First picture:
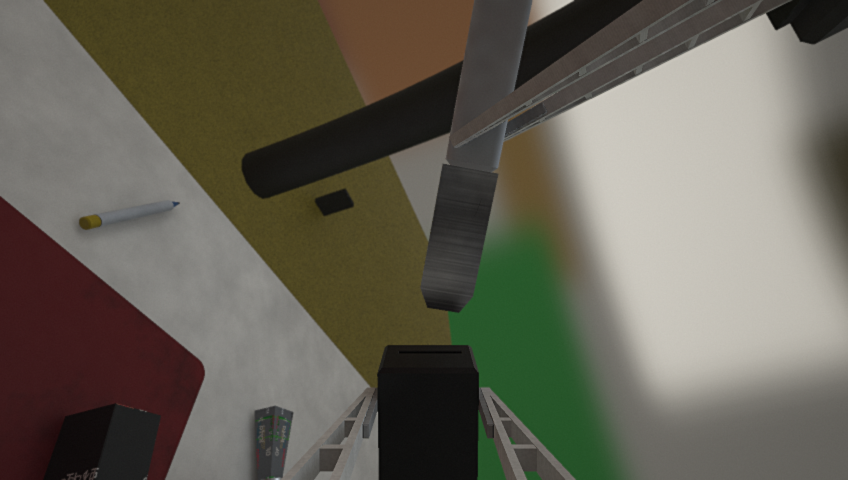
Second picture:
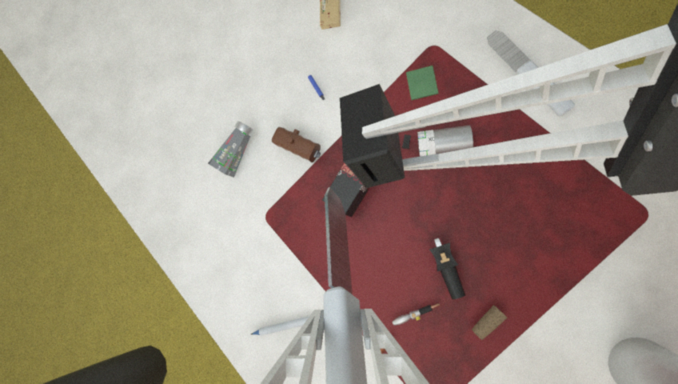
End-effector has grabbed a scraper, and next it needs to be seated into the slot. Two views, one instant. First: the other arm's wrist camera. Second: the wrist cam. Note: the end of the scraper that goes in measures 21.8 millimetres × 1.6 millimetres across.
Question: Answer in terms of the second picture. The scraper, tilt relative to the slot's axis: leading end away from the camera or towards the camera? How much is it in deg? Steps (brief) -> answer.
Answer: If it were straight, the scraper would be seen about 63° from end-on
It's seen about 52° from end-on
Its back end leans 63 - 52 = 11° towards the camera, so its leading end points away from the camera
So: 11° away

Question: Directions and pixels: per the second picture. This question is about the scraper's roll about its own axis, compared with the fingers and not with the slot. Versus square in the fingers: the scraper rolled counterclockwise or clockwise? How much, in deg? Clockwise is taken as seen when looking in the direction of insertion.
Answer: 26° counterclockwise

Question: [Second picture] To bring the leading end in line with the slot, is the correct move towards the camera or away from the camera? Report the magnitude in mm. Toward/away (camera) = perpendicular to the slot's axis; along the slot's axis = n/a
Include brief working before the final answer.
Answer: The second picture: leading end at (334, 193), slot at (369, 173)
The first picture: leading end at (443, 310), slot at (429, 351)
Let g be the gap along the axis, d the offset away from the second picture's camera, and s the offset to the right in the second picture
s ≈ -20.5 mm
In the second picture it looks 9.4 mm out along the axis: 0.87 g + 0.5 d + 0.03 s = 9.4
In the first picture it looks 5.4 mm across the axis (right is positive): -0.94 d - 0.35 s = 5.4
Solving: g = 10.4 mm, d = 1.9 mm
So: 1.9 mm towards

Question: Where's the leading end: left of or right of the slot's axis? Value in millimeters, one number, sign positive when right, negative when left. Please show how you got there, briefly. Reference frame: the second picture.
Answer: Leading end at (334, 193), slot at (369, 173)
Gap along the axis ≈ 10.5 mm
Pushed straight in, it lands at (334, 177)
Its miss has a component of 36.0 px left
Scale that way ≈ 1.76 px/mm
Offset = 36.0 / 1.76 = 20.5 mm
So: -20.5

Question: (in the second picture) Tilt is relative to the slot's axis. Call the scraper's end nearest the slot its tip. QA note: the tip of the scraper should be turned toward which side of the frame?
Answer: Right

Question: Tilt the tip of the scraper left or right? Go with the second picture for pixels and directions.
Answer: Right
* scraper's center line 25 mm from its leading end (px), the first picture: (454, 251)
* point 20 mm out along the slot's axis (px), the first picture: (430, 298)
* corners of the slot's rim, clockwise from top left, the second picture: (360, 164), (364, 163), (378, 181), (374, 182)
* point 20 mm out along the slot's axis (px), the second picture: (372, 205)
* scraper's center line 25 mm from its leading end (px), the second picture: (337, 231)
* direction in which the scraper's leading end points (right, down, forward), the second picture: [-0.07, -0.79, 0.61]
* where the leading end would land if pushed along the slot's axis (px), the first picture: (443, 334)

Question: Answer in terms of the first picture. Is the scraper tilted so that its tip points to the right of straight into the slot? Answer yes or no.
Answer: no
